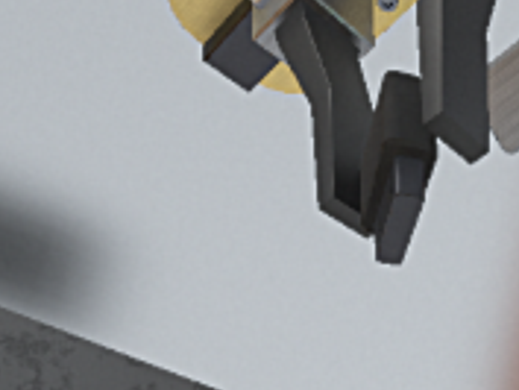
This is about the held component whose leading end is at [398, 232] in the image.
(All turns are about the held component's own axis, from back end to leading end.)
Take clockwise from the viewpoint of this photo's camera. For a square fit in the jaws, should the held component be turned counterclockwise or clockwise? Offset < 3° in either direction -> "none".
Clockwise

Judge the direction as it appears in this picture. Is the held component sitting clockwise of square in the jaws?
No

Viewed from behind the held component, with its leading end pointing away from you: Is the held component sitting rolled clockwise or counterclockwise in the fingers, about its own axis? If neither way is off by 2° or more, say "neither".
Clockwise
